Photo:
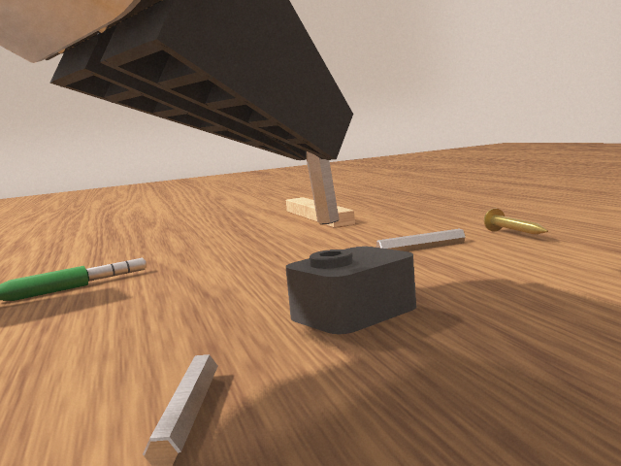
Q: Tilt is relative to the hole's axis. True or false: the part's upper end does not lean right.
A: true

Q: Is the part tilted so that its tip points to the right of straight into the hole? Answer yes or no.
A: yes

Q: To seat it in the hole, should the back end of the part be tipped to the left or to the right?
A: right
